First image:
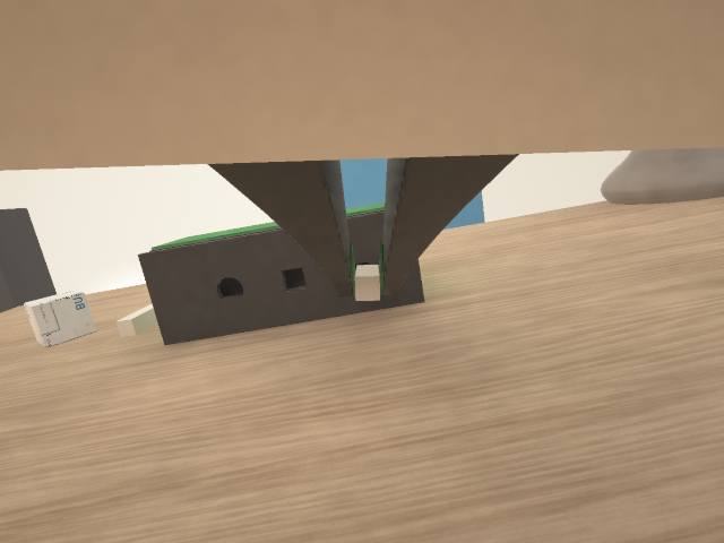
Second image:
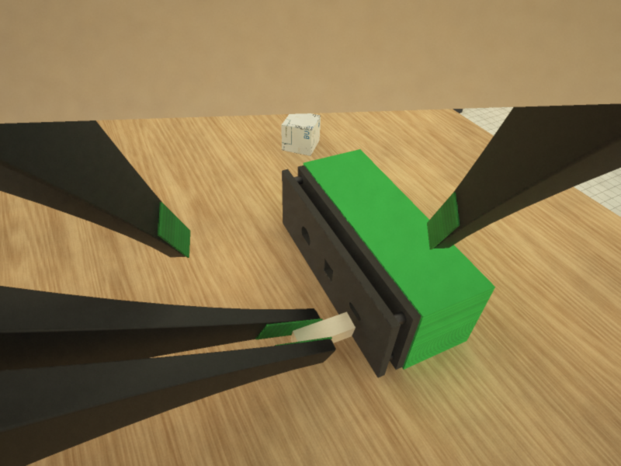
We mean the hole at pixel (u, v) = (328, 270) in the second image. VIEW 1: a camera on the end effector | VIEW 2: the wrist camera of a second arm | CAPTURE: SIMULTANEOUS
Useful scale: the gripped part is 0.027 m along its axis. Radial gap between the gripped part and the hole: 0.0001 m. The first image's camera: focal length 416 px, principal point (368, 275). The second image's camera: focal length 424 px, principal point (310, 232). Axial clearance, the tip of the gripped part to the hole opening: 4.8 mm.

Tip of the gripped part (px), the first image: (367, 275)
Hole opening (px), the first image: (293, 279)
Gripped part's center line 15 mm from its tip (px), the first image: (367, 282)
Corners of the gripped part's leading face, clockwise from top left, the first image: (357, 265), (378, 264), (378, 285), (357, 285)
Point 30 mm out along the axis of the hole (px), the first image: (279, 298)
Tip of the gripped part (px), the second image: (349, 324)
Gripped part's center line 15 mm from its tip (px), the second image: (320, 334)
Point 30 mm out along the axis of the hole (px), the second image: (273, 289)
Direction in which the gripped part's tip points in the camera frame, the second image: [0.90, -0.24, 0.36]
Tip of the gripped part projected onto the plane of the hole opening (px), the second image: (358, 320)
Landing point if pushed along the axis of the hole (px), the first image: (367, 272)
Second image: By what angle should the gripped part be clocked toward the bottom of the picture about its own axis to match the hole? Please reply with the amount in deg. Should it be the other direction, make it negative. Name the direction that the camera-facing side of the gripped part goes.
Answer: -8
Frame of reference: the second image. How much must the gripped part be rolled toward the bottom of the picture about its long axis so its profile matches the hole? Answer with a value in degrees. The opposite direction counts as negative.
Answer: -8
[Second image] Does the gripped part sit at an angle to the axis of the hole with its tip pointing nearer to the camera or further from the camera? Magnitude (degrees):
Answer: 2° further
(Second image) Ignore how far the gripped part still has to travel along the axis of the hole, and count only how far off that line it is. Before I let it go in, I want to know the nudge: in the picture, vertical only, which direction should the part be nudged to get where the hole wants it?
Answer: Up
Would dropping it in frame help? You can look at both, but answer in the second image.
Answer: No
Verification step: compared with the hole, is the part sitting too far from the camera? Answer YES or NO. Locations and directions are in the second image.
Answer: NO
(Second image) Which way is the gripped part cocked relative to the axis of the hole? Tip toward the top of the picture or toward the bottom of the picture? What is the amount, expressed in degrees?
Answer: 2° down
